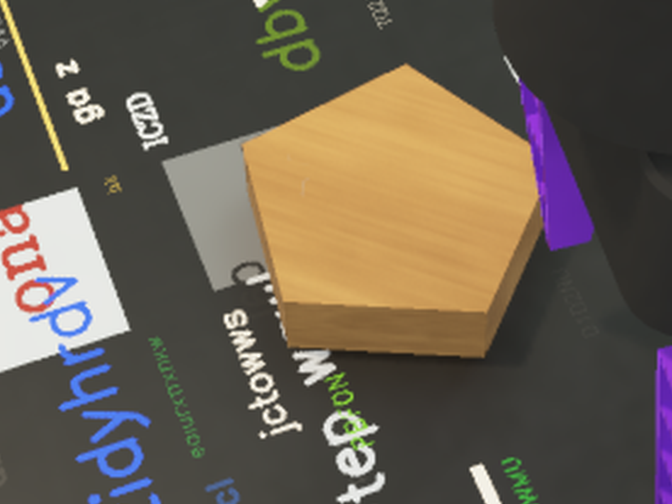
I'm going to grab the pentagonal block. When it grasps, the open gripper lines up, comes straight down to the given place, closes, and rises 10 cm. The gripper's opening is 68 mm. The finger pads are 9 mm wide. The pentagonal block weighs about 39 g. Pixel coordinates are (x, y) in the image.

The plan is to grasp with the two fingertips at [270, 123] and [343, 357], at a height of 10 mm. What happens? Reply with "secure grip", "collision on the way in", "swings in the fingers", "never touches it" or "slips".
secure grip
